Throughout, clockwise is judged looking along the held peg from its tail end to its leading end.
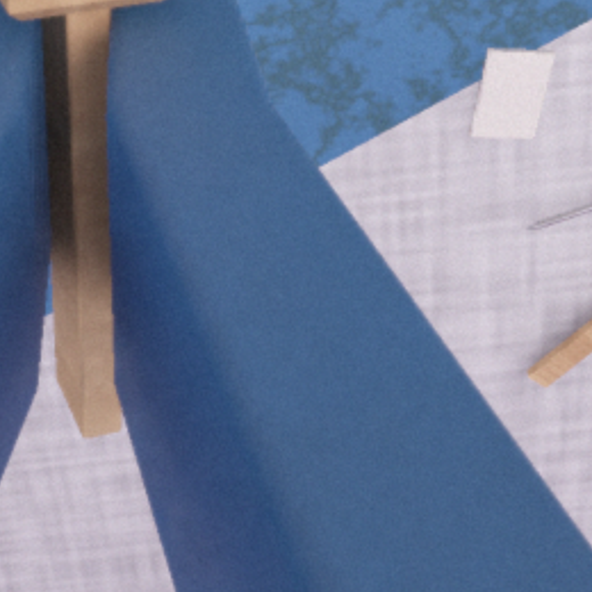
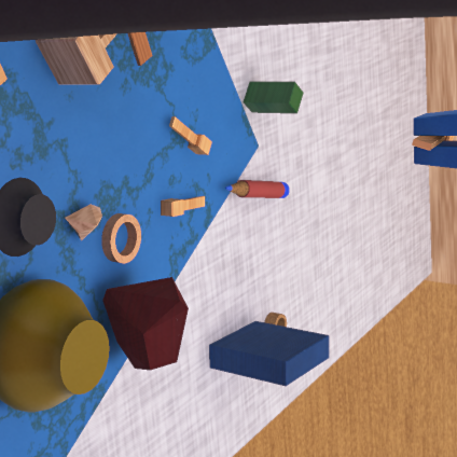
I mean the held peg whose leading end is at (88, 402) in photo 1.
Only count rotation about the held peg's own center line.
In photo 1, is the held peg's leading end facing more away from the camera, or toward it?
away

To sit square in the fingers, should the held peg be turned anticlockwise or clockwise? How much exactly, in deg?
clockwise, 18°
